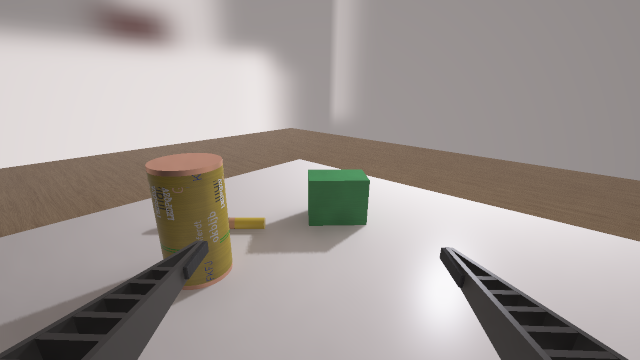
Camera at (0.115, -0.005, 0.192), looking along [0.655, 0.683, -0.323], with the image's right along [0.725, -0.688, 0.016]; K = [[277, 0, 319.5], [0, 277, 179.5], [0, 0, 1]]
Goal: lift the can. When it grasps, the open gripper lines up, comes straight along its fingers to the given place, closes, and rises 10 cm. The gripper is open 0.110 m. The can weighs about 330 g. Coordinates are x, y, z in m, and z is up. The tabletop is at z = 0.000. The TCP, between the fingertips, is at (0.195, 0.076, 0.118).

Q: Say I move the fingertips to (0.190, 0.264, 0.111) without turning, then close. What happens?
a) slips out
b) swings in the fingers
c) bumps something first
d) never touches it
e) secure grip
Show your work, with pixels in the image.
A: Open fingertips: (121, 173) and (238, 176)
Their height above the table: 0.111 m
Way in: clear.
The fingers overlap it by 0.025 m from their tips.
Width at the pads: 0.062 m
Once gripped, the pads press on it about 20° from head-on.
Weight: about 330 g
Center of mass: (194, 218)
The pads can hold that.
Answer: e

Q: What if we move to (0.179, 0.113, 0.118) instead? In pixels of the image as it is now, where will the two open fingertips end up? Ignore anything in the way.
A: (149, 229) and (357, 234)

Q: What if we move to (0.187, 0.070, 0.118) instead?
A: (196, 257) and (445, 265)
